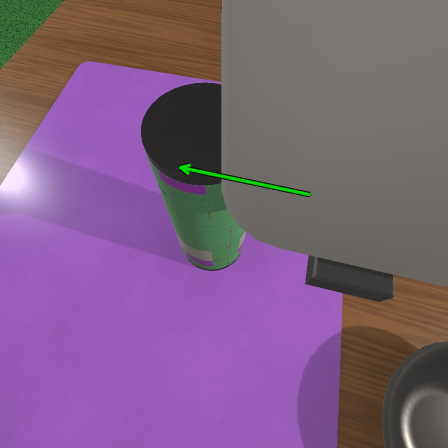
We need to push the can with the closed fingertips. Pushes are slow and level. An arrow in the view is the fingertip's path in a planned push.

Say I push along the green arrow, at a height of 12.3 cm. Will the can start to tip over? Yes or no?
Yes
